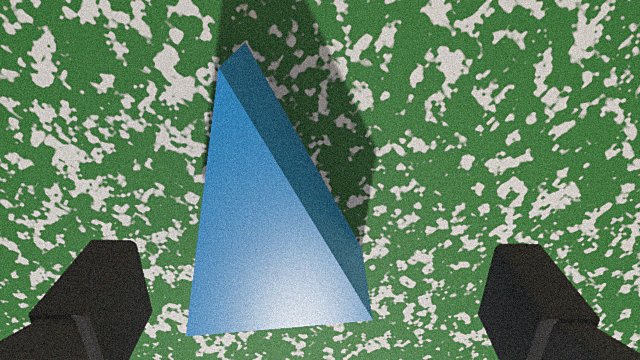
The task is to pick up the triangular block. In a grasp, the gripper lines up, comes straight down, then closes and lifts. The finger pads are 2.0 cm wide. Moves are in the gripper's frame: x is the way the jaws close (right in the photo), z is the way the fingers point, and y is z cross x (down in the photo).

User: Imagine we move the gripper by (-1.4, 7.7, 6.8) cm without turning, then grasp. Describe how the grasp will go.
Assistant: The fingers miss it, and close on air.

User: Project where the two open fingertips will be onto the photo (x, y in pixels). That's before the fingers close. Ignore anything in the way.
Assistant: (201, 308) and (371, 309)
